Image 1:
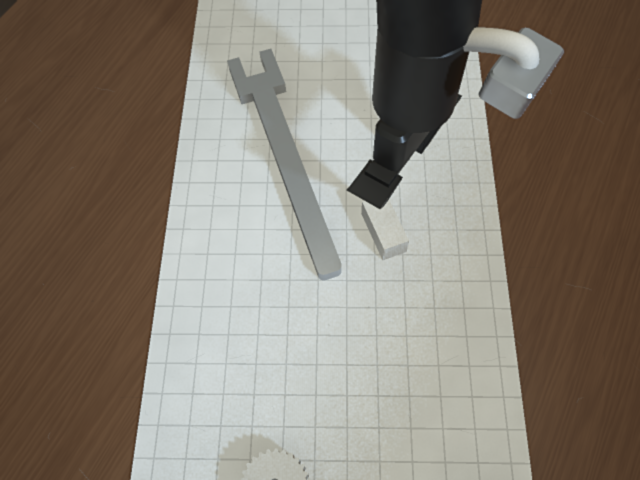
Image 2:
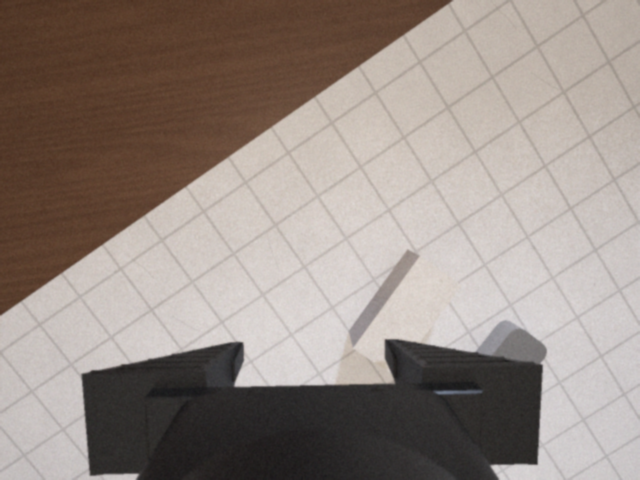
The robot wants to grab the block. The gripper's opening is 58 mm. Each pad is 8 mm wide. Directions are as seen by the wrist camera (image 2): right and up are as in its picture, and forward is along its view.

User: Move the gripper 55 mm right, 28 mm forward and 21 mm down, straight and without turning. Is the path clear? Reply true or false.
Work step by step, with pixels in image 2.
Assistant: Path of the gripper's tip: (314, 349) to (428, 377)
Height above the table: 31 mm to 7 mm
After 52 mm, a finger hits the wrench at (472, 378).
Answer: false

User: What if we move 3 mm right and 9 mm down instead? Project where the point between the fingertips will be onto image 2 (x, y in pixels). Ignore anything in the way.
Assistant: (322, 371)

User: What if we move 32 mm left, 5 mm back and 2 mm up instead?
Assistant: (234, 348)

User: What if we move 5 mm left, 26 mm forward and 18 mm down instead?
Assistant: (305, 371)

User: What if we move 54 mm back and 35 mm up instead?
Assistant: (311, 277)

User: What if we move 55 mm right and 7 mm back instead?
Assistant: (452, 354)

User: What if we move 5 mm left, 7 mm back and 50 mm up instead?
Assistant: (300, 228)
